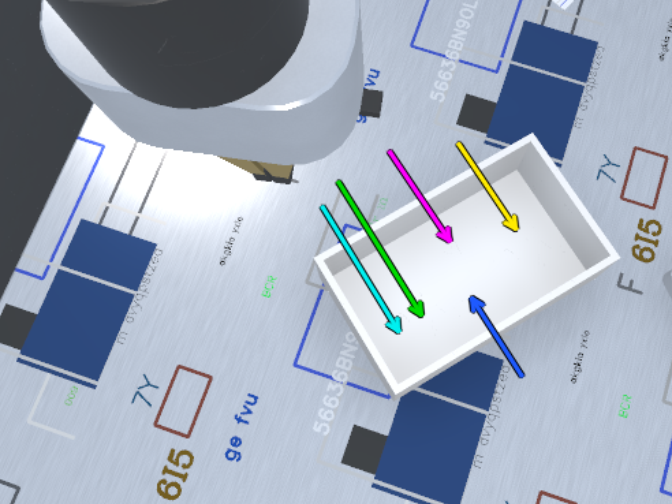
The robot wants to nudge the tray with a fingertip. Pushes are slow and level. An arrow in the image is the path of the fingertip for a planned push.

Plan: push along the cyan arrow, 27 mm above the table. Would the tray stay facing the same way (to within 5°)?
No.
